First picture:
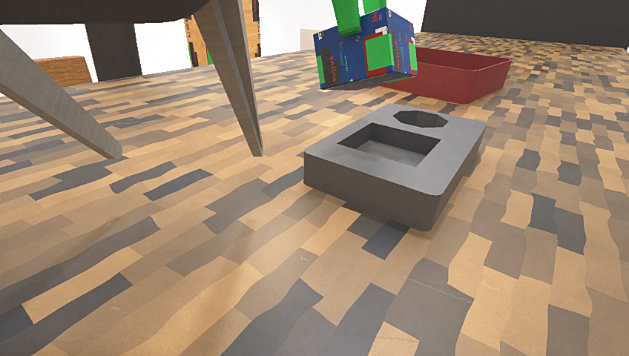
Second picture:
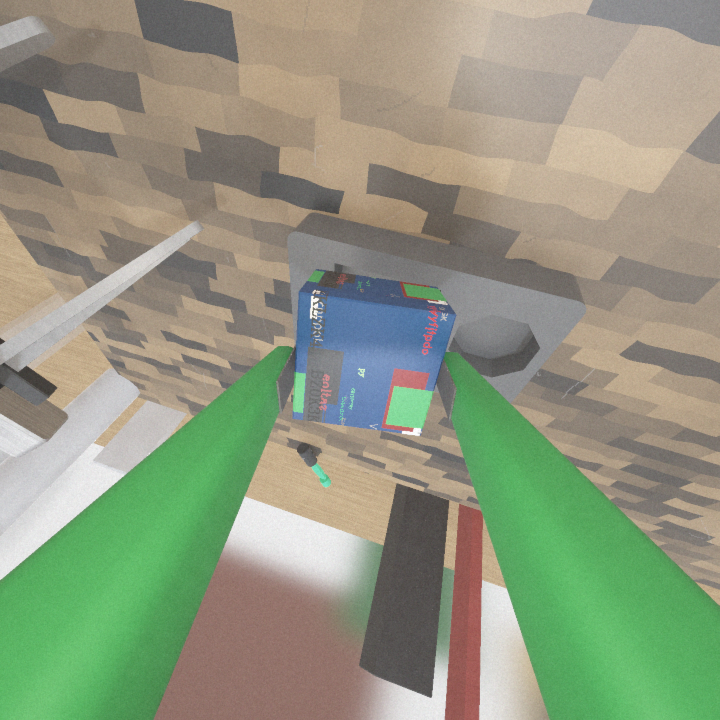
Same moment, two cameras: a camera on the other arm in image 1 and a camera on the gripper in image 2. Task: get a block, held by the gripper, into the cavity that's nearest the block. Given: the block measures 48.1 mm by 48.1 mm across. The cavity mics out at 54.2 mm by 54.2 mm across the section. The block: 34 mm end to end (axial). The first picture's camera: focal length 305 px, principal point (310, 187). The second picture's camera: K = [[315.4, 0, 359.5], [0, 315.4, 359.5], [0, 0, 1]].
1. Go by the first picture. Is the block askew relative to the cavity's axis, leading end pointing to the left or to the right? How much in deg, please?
Right, 15 degrees
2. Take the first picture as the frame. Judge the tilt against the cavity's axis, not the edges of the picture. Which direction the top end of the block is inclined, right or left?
It is inclined to the left.
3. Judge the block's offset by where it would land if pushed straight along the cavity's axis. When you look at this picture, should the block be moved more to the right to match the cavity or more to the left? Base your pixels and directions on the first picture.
right
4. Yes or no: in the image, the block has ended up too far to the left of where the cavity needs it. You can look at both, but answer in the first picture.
Yes
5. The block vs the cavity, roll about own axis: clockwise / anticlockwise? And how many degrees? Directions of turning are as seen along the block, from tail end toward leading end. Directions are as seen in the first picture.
Anticlockwise, 1 degree
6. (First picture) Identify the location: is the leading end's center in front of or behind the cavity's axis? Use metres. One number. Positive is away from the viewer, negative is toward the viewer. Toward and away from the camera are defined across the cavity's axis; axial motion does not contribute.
0.0083
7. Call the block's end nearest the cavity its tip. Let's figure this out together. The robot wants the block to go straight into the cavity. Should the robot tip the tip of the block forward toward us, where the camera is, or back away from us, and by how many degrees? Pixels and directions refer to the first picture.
Back away from us, 18 degrees.
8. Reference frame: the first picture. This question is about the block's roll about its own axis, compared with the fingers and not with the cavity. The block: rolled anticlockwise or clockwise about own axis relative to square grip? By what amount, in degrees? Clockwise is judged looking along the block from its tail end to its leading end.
Clockwise, 7 degrees
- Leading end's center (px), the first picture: (370, 82)
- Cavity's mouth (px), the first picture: (390, 141)
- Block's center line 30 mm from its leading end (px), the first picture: (365, 34)
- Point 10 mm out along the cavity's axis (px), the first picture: (393, 127)
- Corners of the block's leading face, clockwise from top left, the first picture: (321, 89), (391, 72), (416, 76), (355, 90)
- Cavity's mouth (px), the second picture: (378, 318)
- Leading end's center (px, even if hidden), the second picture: (367, 333)
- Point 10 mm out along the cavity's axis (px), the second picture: (374, 329)
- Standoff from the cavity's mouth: 0.0358 m
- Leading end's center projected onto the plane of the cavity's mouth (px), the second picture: (386, 287)
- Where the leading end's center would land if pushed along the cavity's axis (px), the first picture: (363, 133)
